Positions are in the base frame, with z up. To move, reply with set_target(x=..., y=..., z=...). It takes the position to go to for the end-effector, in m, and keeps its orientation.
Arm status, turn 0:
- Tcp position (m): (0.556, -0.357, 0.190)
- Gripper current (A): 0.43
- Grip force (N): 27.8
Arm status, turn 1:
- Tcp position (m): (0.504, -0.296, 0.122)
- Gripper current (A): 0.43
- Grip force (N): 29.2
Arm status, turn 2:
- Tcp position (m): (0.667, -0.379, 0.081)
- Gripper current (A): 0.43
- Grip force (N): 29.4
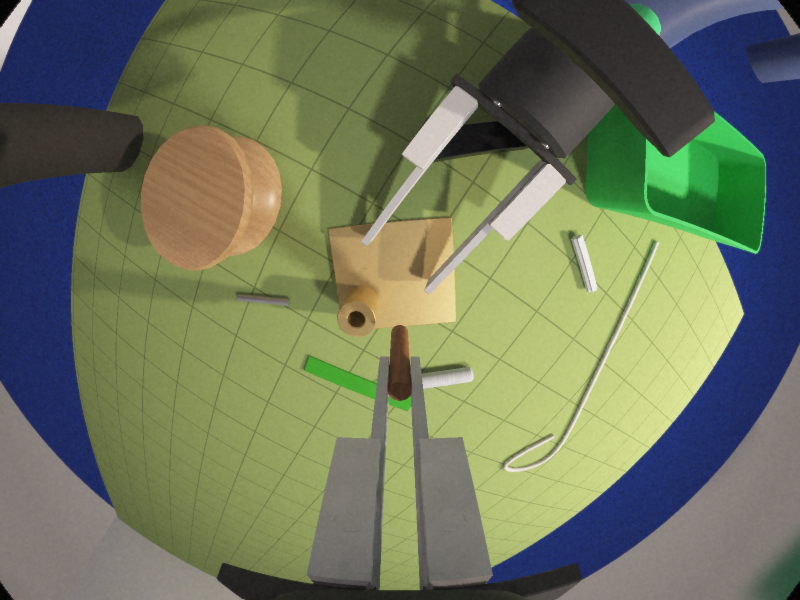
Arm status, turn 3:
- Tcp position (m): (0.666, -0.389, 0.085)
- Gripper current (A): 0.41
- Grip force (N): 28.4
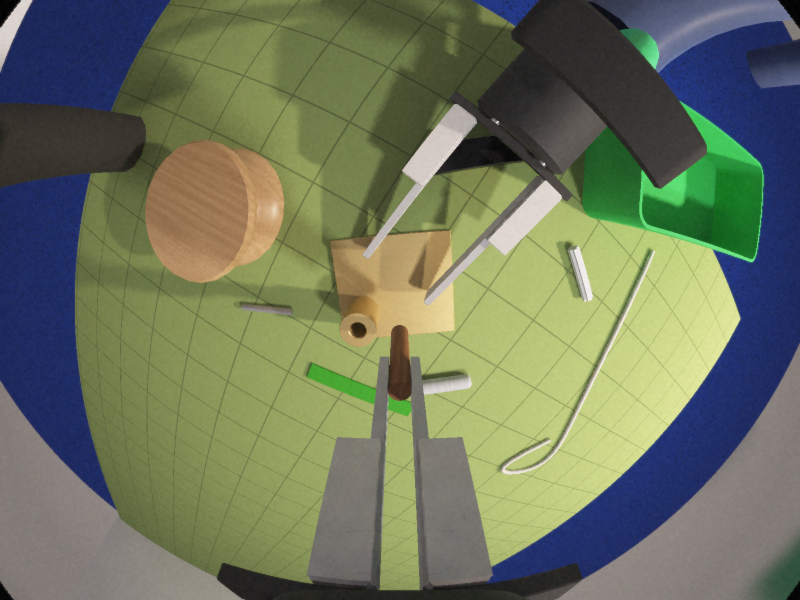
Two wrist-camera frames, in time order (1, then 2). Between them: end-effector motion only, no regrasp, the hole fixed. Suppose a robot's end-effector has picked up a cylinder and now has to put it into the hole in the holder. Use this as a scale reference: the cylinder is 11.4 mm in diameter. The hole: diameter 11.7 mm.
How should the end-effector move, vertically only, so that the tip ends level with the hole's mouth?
set_target(x=0.666, y=-0.389, z=0.080)
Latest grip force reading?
28.4 N
